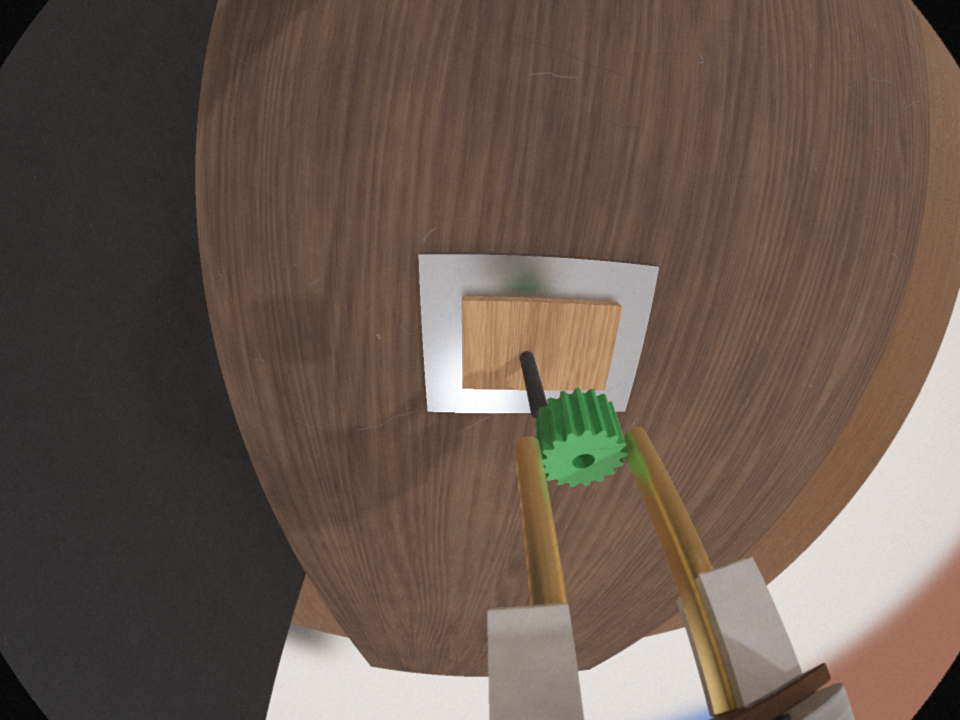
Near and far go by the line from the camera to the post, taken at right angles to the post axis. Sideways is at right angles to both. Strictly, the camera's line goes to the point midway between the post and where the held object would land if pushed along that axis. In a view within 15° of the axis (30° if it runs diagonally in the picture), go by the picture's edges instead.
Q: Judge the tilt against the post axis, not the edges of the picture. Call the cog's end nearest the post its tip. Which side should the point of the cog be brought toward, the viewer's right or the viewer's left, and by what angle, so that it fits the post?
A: The viewer's left, 5°
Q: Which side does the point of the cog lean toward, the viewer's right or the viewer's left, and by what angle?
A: The viewer's right, 5°
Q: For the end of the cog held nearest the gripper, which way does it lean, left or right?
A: left
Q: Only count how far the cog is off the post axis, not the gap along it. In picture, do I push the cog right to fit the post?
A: No
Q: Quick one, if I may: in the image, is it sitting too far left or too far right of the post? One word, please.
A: right
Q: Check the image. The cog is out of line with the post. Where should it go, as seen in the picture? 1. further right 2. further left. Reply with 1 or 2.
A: 2
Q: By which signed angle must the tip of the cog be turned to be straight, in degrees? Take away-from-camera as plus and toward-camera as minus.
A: +4°
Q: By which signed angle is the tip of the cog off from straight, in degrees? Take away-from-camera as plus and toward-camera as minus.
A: -4°
